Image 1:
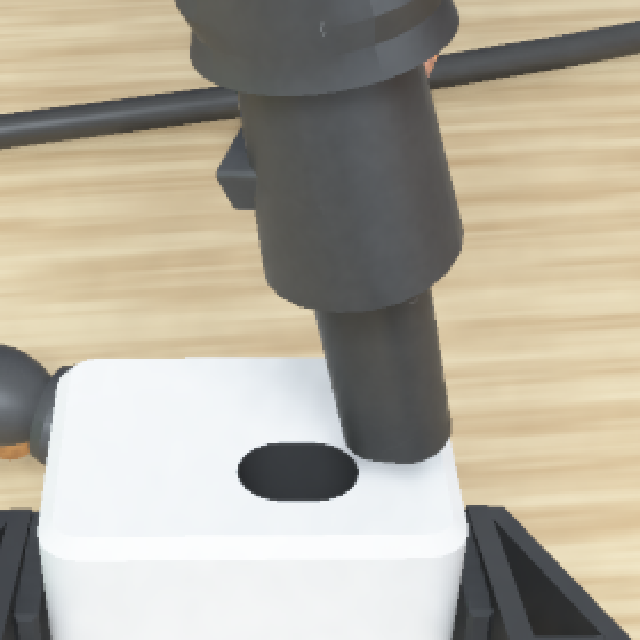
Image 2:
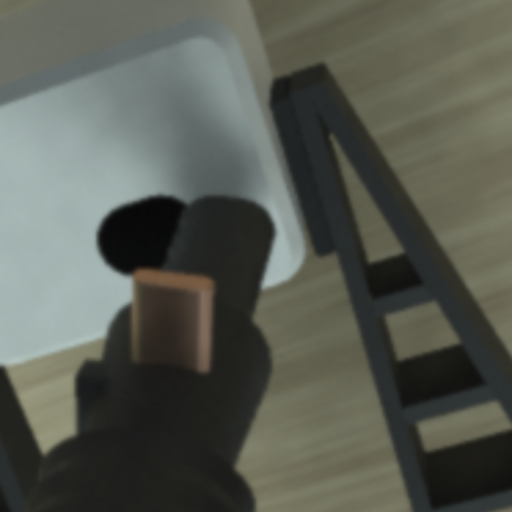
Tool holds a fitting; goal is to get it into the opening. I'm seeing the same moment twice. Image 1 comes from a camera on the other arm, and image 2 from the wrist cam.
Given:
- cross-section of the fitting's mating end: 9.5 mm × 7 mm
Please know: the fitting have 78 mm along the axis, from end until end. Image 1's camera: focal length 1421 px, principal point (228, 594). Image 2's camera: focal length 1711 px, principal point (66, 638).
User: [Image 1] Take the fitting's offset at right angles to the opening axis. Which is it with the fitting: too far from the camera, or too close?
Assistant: Too far from the camera, 1.2 mm.
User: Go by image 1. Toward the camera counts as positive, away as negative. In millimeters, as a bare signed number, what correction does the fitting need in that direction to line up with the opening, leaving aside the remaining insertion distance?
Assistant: 1.2
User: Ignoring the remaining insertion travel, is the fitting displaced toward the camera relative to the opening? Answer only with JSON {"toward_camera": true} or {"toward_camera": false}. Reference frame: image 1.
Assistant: {"toward_camera": false}
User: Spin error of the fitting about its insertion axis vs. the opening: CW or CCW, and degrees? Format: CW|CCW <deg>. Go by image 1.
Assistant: CW 21
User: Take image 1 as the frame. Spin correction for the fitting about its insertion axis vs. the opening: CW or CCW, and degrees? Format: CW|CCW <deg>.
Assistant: CCW 21
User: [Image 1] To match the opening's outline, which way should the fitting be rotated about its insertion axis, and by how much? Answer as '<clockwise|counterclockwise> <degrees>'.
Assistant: counterclockwise 21
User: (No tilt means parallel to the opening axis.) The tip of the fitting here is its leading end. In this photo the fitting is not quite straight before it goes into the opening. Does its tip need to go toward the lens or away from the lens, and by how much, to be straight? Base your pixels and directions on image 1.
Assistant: Toward the lens, 7°
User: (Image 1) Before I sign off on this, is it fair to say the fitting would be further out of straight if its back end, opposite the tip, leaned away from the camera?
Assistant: No
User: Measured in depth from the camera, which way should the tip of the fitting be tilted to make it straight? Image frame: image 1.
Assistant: Toward the camera
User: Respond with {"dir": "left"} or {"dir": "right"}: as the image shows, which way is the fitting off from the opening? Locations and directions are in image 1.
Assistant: {"dir": "right"}
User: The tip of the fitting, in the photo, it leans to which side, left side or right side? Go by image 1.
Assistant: right
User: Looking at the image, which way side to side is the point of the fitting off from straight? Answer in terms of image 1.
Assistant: Right
